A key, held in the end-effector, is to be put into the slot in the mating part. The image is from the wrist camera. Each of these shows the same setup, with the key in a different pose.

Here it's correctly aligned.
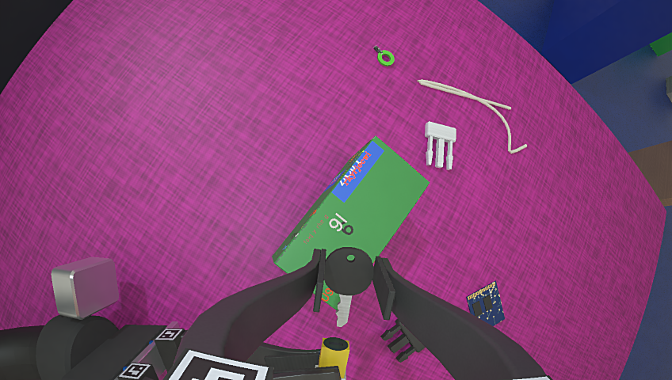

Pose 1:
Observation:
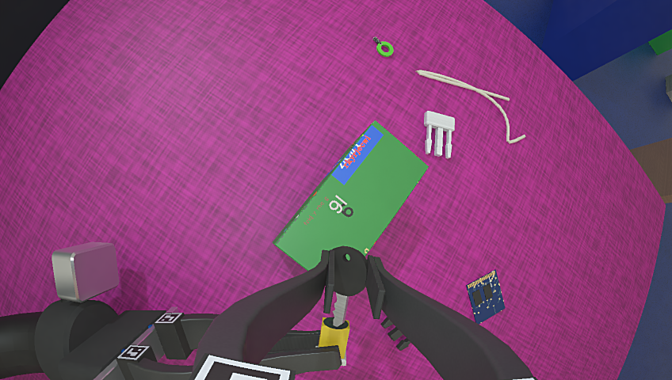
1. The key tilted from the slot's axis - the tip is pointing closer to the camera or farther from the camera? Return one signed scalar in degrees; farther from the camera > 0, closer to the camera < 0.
0

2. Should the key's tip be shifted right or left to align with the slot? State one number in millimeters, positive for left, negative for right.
+0.4

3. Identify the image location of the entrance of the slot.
(335, 323)

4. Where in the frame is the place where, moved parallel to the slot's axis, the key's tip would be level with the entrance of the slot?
(336, 326)

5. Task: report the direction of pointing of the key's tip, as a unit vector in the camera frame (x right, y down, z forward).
[-0.14, 0.98, 0.12]
